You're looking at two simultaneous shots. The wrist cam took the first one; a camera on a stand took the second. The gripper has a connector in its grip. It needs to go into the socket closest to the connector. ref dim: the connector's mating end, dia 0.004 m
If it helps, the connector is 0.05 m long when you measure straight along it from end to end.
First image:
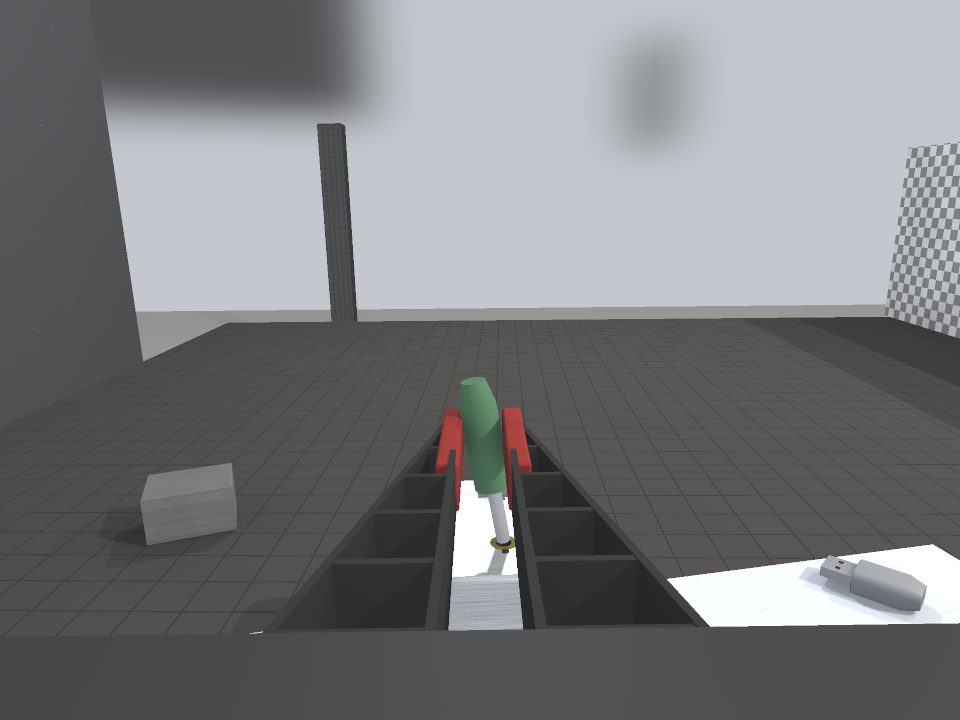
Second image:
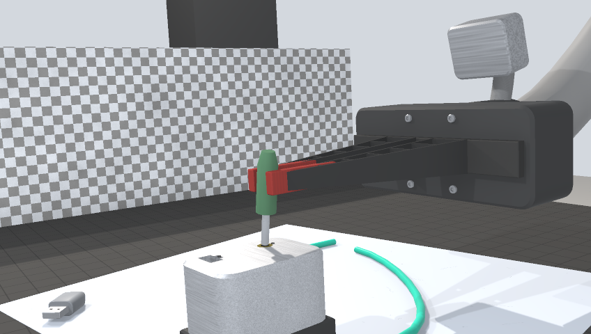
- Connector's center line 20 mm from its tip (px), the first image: (491, 479)
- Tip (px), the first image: (503, 541)
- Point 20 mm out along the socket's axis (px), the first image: (503, 479)
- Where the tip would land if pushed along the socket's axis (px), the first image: (503, 542)
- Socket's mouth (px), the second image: (264, 245)
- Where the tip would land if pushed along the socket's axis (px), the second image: (264, 245)
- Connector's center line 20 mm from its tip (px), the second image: (266, 208)
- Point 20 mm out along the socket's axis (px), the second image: (262, 207)
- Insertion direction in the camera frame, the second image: [0.05, 0.99, 0.13]
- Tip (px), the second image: (264, 244)

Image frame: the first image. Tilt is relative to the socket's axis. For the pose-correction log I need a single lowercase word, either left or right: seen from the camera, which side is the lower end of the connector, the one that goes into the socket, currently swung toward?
right

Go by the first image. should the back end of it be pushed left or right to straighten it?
right
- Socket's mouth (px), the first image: (503, 542)
